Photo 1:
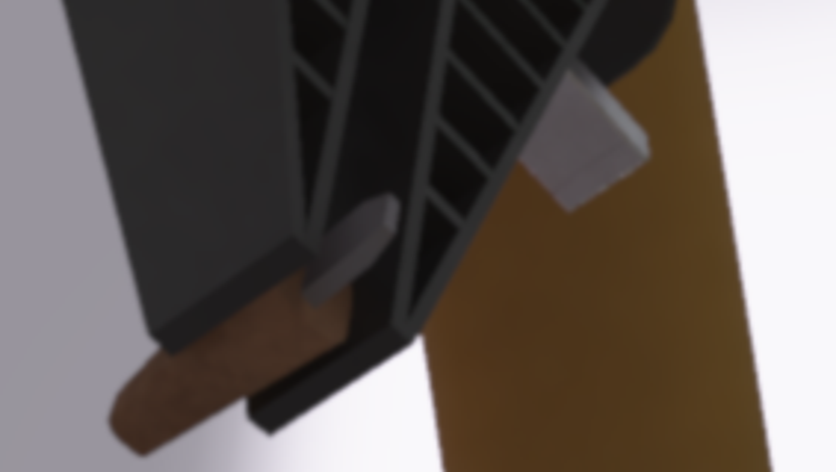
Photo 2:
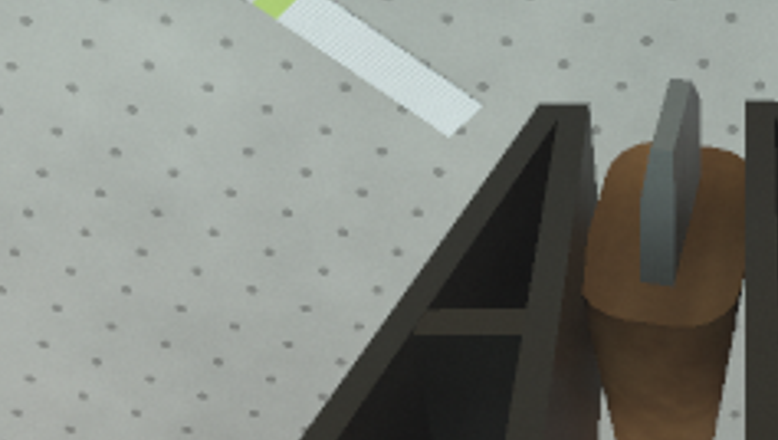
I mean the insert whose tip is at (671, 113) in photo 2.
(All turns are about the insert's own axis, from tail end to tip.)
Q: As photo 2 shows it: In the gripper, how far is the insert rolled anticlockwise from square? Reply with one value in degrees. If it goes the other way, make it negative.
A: -9
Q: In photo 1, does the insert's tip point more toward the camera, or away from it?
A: toward
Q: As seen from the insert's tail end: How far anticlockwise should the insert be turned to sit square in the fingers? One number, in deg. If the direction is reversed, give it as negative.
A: -9
